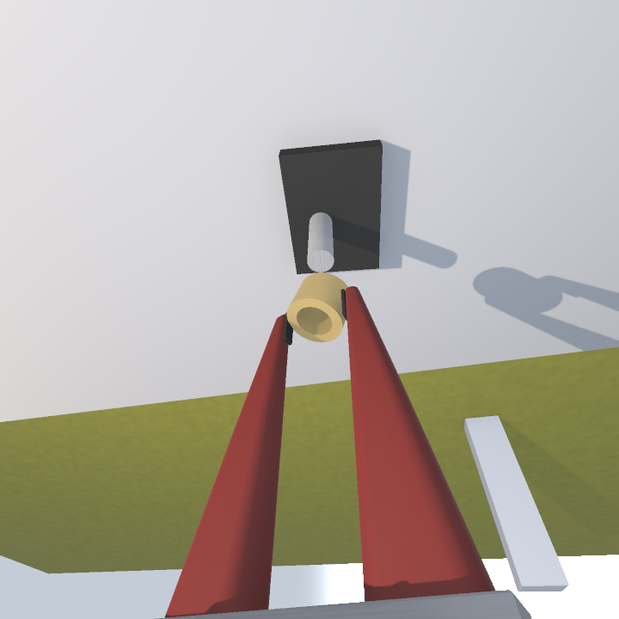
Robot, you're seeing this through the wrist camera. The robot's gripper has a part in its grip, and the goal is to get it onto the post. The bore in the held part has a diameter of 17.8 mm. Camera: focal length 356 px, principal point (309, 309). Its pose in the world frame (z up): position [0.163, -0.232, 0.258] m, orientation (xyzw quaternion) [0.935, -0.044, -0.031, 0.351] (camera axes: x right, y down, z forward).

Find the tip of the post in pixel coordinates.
(320, 261)
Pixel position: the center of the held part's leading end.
(325, 294)
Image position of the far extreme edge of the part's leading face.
(325, 314)
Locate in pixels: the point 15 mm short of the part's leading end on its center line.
(317, 313)
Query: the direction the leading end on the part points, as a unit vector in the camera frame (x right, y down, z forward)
[0.30, -0.63, 0.71]
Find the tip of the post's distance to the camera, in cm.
20.3 cm
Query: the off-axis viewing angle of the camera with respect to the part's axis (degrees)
41
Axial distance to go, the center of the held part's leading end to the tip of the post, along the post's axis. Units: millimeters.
24.5 mm
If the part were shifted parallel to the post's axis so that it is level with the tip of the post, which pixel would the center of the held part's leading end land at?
(325, 267)
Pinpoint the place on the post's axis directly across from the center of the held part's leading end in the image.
(320, 287)
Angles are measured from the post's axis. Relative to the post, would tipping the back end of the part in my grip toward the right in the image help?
Yes
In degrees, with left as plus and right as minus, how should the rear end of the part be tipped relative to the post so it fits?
-16°
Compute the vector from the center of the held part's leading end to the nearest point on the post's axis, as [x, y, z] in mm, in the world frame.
[-2.5, 4.6, 0.0]
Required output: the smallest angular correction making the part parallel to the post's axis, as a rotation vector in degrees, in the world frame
[1, 16, 0]
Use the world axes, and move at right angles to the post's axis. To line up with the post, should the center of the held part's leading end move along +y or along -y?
+y
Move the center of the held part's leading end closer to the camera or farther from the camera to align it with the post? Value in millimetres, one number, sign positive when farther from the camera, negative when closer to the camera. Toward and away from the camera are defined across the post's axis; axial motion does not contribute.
-4.4
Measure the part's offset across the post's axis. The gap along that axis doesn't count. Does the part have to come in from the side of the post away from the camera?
Yes
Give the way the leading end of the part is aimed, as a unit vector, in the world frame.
[0.27, -0.02, -0.96]
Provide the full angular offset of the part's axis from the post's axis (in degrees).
16
